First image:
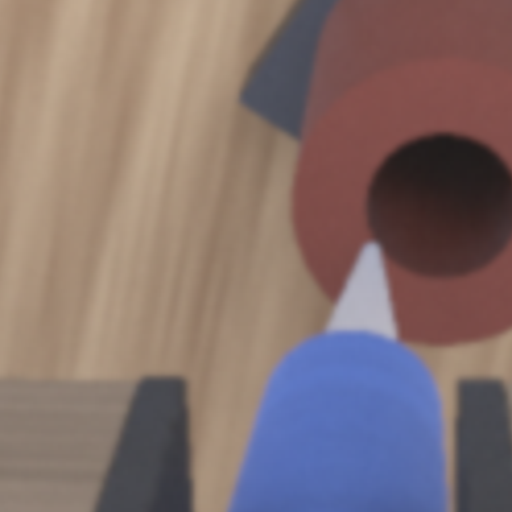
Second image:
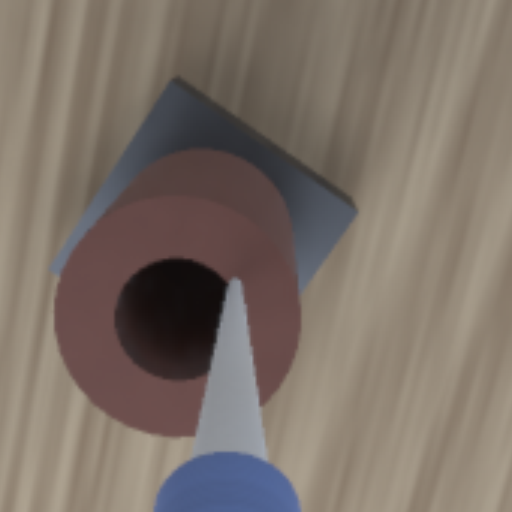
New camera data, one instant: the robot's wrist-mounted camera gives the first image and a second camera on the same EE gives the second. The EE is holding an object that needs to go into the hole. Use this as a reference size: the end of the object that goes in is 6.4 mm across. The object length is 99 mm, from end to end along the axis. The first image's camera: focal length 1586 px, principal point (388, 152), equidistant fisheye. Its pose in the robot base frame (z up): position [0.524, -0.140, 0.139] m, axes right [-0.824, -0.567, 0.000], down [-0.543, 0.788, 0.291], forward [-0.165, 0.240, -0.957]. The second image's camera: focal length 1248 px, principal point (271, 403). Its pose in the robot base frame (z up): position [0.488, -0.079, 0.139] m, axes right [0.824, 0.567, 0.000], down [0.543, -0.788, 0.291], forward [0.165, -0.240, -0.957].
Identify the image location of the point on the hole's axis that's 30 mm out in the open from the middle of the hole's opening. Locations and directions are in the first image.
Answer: (458, 358)

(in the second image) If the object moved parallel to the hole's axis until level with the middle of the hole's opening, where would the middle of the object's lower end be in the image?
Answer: (235, 284)

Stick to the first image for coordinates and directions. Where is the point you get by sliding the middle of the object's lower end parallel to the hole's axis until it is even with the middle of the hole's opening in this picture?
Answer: (371, 249)

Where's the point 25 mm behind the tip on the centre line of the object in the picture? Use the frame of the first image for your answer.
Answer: (362, 326)

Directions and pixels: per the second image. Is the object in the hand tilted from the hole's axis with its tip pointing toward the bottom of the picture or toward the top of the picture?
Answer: up

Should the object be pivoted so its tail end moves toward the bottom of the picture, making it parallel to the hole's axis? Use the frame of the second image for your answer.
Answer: no

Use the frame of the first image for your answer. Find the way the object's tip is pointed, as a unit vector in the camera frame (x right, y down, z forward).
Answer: [0.01, -0.14, 0.99]

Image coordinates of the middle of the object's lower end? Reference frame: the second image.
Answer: (235, 284)

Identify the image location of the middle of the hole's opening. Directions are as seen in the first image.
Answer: (443, 206)

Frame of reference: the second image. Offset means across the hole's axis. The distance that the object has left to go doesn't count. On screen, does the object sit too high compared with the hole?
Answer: Yes

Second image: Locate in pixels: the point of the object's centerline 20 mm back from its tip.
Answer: (232, 366)

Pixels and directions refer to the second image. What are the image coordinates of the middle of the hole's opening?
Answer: (177, 320)

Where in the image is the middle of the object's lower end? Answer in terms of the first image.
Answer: (371, 250)

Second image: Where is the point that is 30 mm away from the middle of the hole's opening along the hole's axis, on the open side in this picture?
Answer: (149, 408)

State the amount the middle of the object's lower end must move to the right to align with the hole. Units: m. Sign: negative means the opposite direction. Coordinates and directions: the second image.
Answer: -0.0058

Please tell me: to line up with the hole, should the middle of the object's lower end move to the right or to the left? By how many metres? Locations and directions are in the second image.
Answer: 0.0058 m left

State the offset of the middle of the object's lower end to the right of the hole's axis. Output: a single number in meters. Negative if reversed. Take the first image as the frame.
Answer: -0.0060

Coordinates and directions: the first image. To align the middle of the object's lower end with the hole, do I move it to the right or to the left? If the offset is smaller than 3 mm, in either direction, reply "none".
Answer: right
